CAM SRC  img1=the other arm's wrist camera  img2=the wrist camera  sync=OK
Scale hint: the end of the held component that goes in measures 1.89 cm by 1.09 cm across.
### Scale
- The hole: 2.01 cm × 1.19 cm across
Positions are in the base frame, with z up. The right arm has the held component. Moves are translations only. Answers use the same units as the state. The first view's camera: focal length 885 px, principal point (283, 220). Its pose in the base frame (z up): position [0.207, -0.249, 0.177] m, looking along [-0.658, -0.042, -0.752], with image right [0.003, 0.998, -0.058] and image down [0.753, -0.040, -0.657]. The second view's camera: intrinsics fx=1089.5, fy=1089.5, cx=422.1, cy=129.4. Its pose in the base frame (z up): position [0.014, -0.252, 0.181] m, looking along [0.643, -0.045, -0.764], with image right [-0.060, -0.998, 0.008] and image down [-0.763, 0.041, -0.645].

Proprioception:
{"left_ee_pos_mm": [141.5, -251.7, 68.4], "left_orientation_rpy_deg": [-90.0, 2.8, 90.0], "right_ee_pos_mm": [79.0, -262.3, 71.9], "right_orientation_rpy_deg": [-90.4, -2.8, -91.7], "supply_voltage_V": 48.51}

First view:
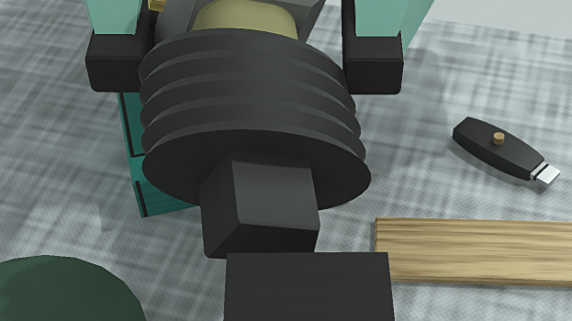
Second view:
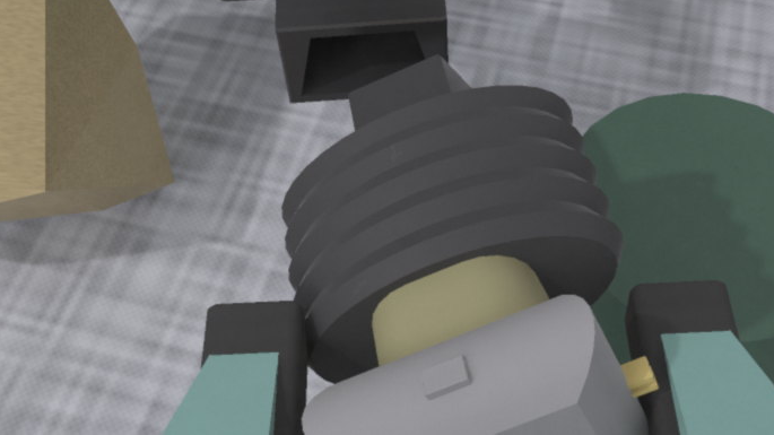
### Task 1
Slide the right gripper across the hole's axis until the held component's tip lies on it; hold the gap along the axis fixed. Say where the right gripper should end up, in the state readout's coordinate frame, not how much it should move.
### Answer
[79.0, -256.5, 71.4]
